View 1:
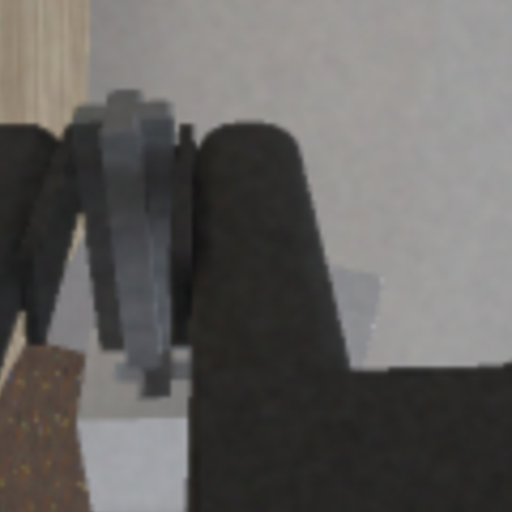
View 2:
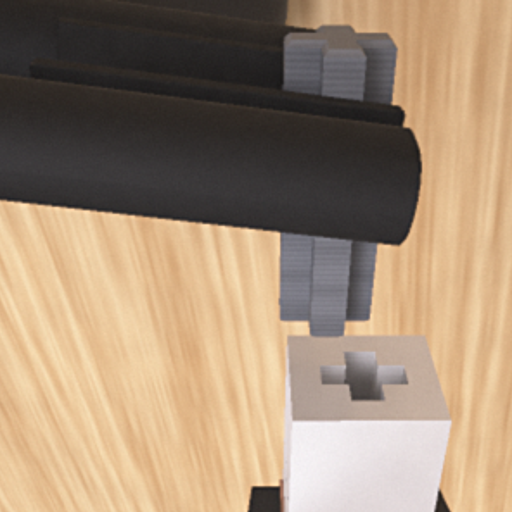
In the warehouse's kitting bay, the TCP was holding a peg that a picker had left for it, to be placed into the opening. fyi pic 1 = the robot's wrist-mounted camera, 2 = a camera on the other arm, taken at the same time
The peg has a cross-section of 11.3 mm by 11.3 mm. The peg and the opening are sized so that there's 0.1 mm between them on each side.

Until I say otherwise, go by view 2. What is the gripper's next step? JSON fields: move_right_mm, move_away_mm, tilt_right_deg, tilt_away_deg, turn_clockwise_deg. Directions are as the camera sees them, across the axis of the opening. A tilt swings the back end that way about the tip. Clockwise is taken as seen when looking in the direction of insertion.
{"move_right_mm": 5.9, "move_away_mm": 0.5, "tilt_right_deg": 0, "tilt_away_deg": 0, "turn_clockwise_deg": 0}
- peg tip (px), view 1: (145, 344)
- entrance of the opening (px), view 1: (155, 371)
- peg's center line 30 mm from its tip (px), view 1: (124, 133)
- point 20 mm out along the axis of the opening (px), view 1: (143, 248)
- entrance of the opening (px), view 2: (363, 375)
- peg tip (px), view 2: (323, 315)
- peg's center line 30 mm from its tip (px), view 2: (338, 69)
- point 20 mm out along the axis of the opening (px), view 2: (377, 238)
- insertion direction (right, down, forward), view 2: [-0.01, 0.78, 0.62]
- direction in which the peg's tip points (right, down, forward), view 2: [-0.01, 0.78, 0.62]
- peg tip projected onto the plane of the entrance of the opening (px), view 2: (319, 373)
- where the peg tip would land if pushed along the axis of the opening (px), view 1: (151, 398)
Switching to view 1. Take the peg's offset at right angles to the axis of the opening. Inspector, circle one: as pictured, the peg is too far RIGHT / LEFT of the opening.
Left
